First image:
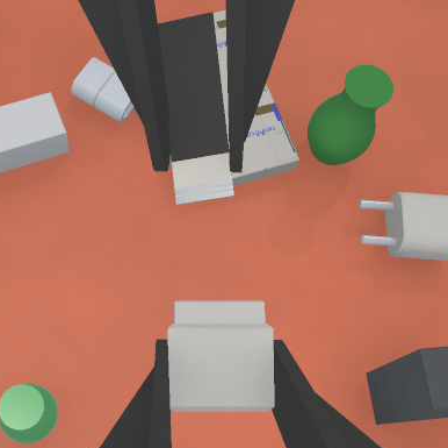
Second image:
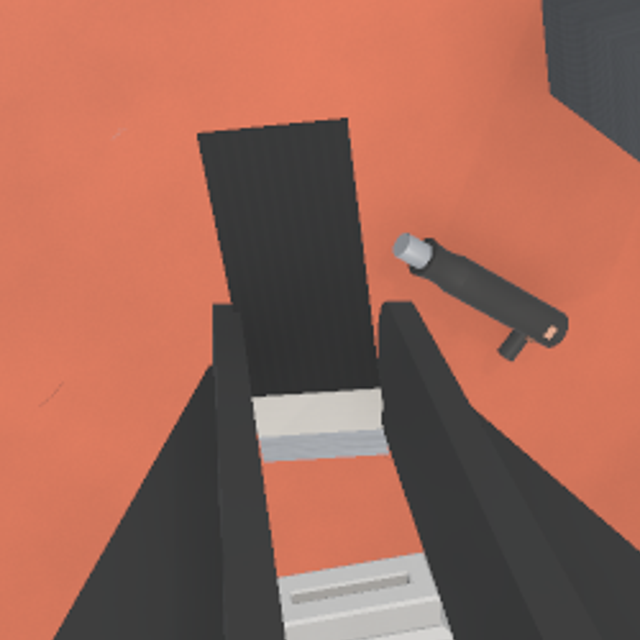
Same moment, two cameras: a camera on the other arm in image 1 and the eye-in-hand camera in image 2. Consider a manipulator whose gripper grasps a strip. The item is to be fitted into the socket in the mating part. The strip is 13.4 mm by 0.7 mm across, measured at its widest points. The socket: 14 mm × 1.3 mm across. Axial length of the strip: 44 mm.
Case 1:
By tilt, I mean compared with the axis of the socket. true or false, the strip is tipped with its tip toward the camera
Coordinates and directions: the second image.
false

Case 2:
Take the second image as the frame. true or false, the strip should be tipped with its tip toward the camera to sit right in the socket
true

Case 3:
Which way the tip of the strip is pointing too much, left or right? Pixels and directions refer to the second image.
It points too much to the right.

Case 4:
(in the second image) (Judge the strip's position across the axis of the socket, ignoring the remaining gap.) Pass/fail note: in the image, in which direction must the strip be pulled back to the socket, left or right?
Right

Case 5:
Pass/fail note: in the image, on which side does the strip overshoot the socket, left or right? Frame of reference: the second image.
Left

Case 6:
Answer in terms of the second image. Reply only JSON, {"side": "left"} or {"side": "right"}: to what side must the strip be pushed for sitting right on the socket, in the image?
{"side": "right"}

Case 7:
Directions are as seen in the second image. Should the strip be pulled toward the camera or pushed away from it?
pushed

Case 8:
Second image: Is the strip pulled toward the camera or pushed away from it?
pulled

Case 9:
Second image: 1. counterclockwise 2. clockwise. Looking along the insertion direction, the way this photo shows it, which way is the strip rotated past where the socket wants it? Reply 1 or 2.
2

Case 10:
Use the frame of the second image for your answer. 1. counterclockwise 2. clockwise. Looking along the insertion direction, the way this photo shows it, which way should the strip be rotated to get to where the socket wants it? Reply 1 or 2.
1

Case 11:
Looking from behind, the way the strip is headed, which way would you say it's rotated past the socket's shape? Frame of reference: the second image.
Clockwise.

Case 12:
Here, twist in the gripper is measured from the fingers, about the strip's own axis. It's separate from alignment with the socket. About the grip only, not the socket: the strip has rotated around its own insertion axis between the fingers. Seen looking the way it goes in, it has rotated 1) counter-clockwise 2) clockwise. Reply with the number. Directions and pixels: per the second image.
2
